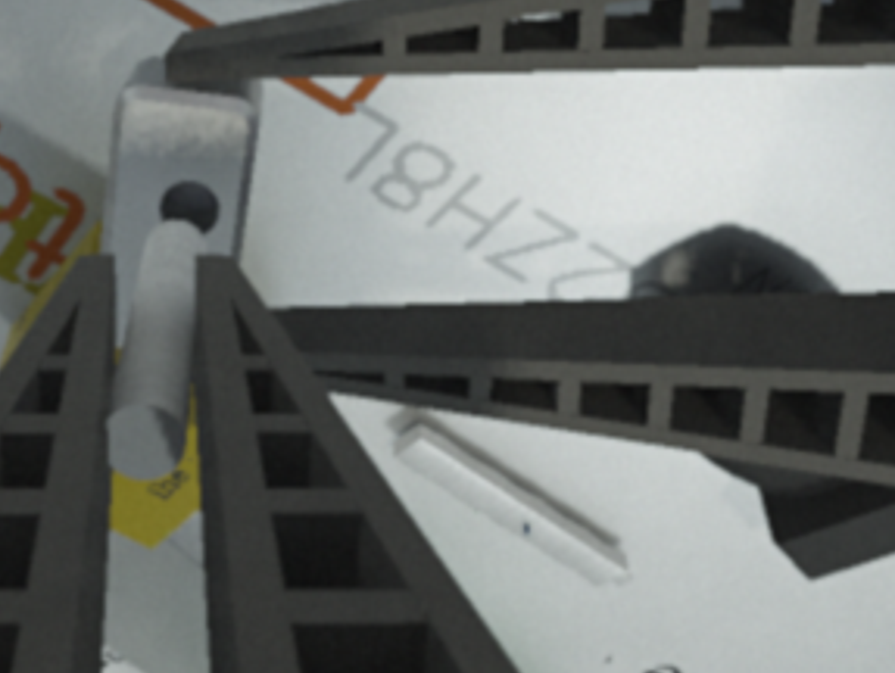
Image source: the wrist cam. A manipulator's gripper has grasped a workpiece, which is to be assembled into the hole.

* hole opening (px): [189, 209]
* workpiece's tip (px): [175, 249]
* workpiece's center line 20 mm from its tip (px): [164, 314]
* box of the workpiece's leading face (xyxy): [145, 220, 205, 277]
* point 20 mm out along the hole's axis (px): [174, 266]
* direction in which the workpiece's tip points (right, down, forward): [0.07, -0.39, 0.92]
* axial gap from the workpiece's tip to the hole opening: 19 mm
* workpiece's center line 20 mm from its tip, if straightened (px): [156, 319]
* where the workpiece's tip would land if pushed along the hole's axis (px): [189, 195]

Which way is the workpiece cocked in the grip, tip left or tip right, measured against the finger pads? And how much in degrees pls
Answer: right, 4 degrees

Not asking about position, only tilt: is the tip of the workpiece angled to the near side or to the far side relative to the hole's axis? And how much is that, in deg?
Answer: far side, 2 degrees

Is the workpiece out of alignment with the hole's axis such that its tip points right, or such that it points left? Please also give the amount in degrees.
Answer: left, 2 degrees

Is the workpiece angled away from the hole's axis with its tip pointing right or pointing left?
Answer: left

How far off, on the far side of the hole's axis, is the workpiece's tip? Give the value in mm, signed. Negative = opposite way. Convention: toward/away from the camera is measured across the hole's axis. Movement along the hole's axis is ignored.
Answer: -2
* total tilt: 3 degrees
